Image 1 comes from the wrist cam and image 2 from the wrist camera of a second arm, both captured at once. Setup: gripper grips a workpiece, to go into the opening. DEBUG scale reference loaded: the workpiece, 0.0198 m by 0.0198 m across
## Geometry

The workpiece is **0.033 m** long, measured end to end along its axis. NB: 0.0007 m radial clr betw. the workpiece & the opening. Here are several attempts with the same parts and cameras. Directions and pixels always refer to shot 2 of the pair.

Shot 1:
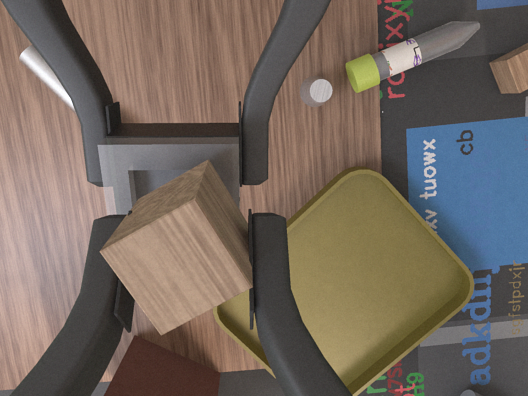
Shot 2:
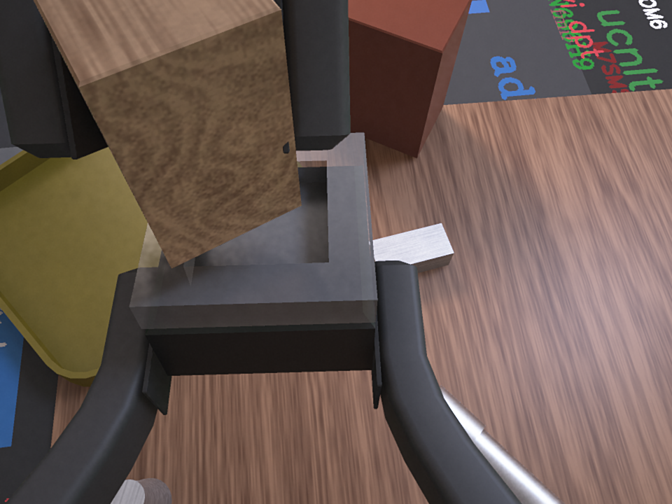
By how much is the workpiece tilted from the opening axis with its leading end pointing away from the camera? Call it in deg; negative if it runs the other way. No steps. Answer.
6
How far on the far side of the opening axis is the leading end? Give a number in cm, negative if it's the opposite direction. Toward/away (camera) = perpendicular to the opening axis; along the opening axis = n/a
0.0
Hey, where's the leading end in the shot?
(209, 188)
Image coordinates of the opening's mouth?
(260, 209)

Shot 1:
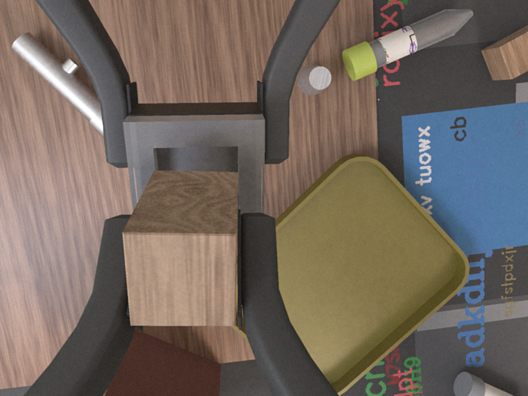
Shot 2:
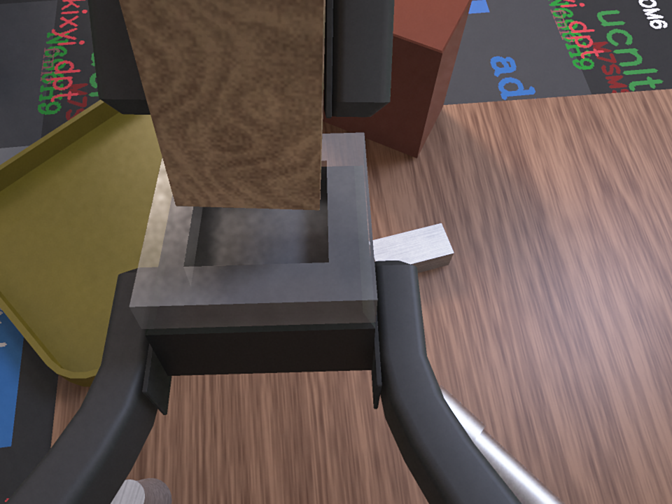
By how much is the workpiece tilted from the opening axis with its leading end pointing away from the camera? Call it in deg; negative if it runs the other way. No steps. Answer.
1
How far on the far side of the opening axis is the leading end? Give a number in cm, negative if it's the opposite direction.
0.2
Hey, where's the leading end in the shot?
(254, 159)
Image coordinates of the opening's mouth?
(260, 209)
